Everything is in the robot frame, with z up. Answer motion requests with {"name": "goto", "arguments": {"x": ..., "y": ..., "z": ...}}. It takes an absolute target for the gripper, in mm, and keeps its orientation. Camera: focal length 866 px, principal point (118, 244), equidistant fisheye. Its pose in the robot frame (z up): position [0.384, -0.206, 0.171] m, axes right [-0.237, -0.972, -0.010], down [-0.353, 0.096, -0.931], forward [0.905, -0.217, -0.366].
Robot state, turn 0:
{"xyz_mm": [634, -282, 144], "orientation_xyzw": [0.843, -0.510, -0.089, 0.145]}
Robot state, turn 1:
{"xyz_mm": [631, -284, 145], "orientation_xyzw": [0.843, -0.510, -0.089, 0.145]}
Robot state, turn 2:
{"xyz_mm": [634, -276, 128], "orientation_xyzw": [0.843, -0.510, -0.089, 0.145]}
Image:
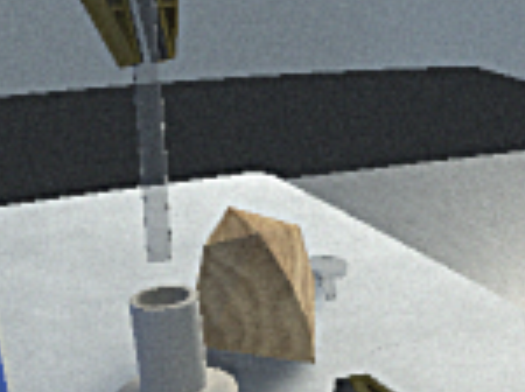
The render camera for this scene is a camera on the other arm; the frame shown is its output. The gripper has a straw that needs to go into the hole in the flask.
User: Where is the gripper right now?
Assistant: [634, -276, 128]
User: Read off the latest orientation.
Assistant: [0.843, -0.510, -0.089, 0.145]
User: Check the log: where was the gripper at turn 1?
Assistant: [631, -284, 145]
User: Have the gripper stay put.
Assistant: {"name": "goto", "arguments": {"x": 634, "y": -276, "z": 128}}
